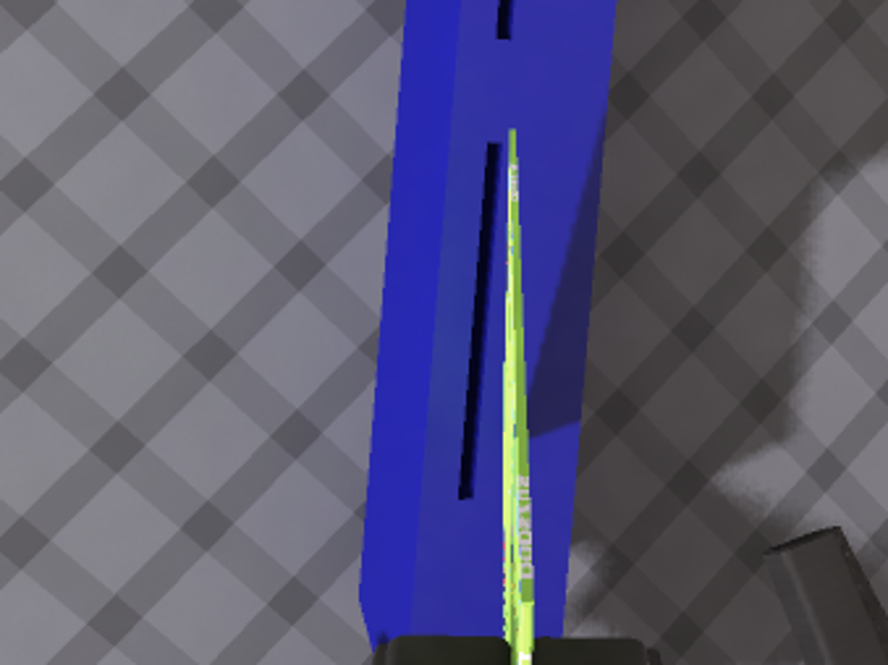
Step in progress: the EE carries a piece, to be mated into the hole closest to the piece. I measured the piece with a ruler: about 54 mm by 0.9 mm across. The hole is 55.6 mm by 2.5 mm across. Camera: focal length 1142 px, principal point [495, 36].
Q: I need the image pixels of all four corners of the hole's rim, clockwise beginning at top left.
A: [487, 141], [503, 142], [473, 499], [457, 499]

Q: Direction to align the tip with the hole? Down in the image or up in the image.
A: Down

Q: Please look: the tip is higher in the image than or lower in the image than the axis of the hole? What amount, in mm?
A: Higher, 5.5 mm

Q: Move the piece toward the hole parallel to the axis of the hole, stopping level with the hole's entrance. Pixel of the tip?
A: [494, 285]

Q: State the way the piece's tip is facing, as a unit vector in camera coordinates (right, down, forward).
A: [0.00, -0.30, 0.95]

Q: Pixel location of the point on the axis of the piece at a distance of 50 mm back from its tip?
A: [513, 546]

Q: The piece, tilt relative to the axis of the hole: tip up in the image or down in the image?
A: Up

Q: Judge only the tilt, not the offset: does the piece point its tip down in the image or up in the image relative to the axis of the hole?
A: Up

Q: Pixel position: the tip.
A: [509, 299]

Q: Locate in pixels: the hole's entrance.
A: [480, 321]

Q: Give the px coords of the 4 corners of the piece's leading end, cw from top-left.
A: [509, 138], [515, 138], [509, 447], [503, 446]

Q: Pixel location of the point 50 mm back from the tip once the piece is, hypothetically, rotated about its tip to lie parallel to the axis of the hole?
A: [635, 429]

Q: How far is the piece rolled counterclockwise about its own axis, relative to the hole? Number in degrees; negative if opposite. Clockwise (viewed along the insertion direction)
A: 5.9
